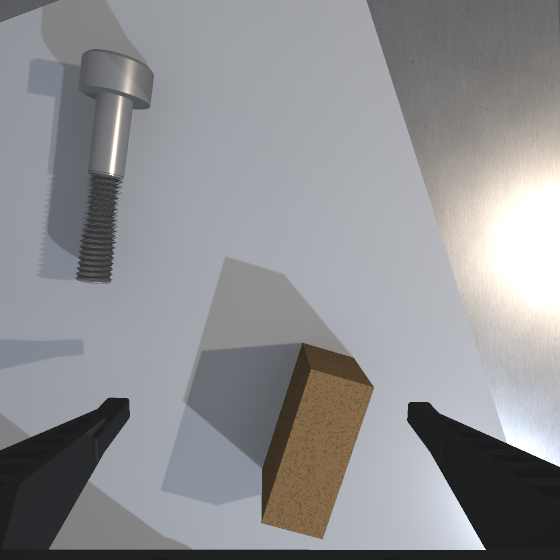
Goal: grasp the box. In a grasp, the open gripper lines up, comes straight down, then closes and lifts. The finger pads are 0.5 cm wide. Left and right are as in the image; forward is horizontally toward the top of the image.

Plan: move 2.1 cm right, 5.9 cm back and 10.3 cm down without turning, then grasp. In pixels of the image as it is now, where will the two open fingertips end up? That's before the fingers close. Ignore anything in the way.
[224, 432] and [383, 434]

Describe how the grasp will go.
It's held firmly, and lifts cleanly.

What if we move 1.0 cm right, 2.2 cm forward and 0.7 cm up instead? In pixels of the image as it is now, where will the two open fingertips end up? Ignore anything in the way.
[152, 350] and [446, 355]

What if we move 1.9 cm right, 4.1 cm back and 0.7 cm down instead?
[193, 506] and [448, 508]

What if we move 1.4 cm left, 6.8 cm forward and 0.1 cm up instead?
[76, 207] and [372, 215]

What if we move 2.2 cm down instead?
[147, 385] and [389, 388]
